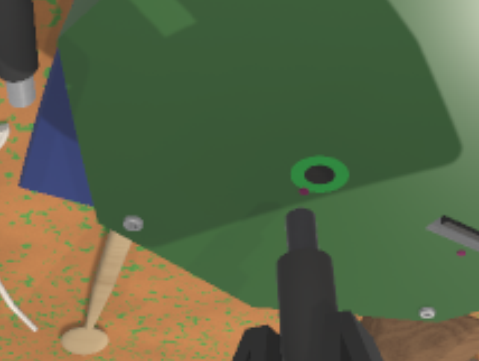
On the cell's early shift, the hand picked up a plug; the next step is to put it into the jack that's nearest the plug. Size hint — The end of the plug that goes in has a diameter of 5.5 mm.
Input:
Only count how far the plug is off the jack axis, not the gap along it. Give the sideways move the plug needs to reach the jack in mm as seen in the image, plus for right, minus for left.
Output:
+3.4 mm
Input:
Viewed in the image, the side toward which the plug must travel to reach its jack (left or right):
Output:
Right
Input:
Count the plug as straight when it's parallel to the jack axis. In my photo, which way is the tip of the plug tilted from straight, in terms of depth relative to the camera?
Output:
Away from the camera
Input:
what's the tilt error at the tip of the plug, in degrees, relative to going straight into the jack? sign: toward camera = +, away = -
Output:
-2°
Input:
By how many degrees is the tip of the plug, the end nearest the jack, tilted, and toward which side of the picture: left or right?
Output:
5° to the left
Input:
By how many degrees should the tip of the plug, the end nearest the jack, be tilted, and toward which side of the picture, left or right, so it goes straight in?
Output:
5° to the right
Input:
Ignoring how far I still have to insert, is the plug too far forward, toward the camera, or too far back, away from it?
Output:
It's too far back.
